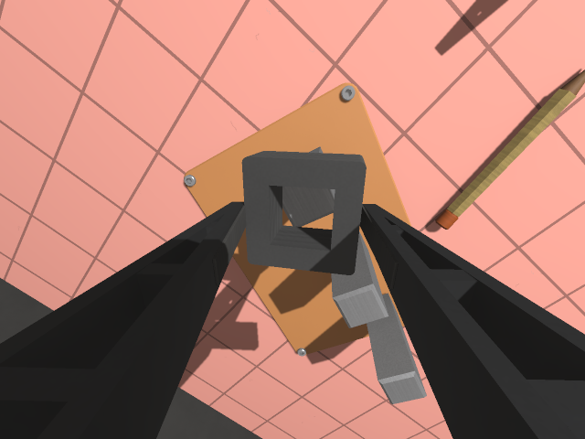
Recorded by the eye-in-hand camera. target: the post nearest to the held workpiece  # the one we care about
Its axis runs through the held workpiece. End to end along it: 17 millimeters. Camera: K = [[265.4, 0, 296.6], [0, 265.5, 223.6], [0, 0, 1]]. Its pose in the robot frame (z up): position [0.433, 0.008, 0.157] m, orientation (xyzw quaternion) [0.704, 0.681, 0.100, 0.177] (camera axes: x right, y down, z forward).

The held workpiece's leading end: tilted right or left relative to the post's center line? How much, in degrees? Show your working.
Leading end at (308, 202)
10 mm back along its center line: (304, 211)
If it were straight, that would be at (306, 212)
The difference has a component of 2.8 px left
At about 3.15 px/mm, that's 2.8 / 3.15 = 0.9 mm
Its rear end leans asin(0.9 / 10) = 5° that way, so its leading end points right
So: 5° right
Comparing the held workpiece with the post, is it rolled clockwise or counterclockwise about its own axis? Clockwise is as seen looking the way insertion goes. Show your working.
Across its leading end, its midline runs from (261, 199) to (358, 206)
Matched to the post, that would run from (267, 220) to (354, 182)
So it's rolled about 28° clockwise
So: Clockwise
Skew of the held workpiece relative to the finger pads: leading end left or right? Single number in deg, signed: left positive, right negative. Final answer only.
-10
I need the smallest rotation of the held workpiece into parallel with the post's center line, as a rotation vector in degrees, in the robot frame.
[-5, 2, 0]
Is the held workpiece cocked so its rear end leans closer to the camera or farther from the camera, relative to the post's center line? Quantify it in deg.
0°
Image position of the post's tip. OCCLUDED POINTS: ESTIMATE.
(304, 200)
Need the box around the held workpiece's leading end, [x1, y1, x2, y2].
[260, 150, 364, 251]
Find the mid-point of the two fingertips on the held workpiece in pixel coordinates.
(303, 212)
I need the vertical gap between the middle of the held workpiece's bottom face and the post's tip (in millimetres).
3.1
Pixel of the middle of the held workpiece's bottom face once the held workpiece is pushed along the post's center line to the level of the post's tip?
(309, 200)
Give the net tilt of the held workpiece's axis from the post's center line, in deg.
5
